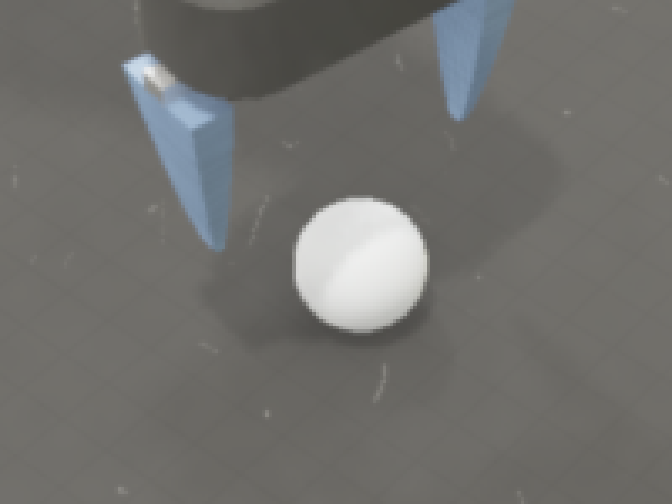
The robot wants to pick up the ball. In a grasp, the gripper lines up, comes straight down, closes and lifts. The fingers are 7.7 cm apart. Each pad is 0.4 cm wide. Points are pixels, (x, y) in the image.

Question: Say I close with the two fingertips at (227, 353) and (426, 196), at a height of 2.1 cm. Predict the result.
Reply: It's held firmly, and lifts cleanly.
